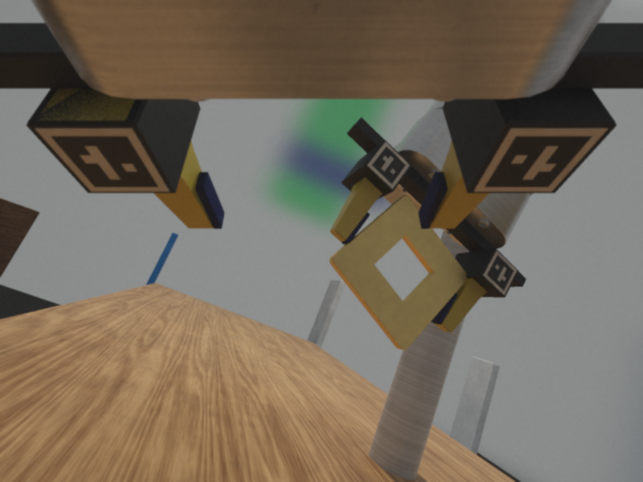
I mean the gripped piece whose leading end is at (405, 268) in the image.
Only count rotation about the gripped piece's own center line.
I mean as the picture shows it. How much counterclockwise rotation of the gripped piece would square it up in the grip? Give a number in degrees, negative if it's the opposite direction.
13
